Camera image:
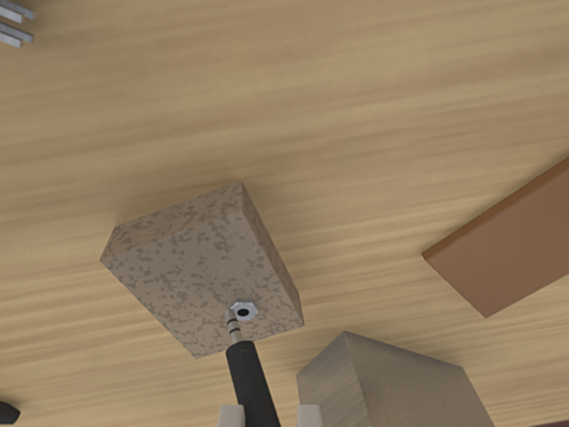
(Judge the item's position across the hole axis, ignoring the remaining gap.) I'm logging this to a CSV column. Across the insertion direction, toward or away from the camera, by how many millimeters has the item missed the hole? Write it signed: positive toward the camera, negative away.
3

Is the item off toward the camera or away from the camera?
toward the camera

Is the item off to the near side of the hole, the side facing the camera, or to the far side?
near

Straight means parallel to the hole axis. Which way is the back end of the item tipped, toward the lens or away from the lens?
Away from the lens

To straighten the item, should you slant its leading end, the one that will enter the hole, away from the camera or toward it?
away

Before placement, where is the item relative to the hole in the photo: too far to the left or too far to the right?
It's too far to the left.

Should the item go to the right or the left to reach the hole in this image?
The right

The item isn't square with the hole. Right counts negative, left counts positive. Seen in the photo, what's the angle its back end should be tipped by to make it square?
15°

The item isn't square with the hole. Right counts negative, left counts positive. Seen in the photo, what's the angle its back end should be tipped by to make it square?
15°

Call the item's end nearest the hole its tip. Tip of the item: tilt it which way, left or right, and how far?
15° to the right
